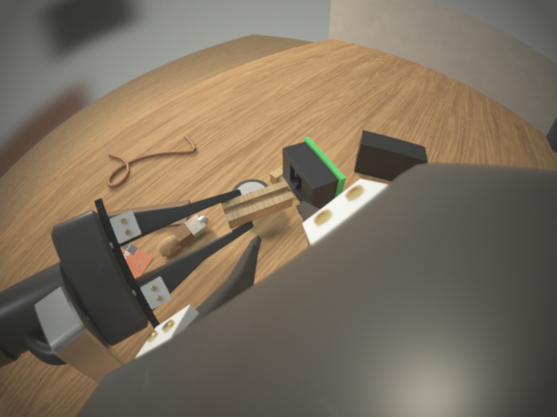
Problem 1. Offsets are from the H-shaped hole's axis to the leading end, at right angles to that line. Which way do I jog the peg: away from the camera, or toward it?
toward
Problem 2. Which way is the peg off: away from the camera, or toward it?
away
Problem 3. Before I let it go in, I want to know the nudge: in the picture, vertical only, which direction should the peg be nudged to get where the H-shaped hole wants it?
Up
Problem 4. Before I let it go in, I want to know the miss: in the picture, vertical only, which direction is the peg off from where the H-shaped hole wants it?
Down
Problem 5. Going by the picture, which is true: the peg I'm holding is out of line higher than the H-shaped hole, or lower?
lower
